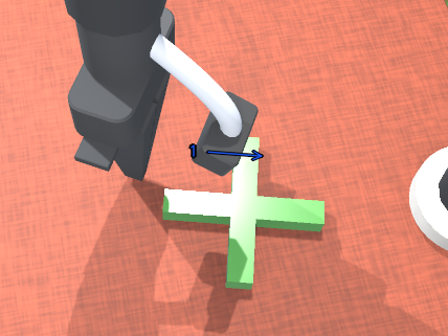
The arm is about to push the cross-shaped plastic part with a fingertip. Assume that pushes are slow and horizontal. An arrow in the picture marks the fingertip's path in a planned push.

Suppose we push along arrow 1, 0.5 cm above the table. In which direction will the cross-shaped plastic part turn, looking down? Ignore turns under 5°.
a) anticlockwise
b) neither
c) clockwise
c
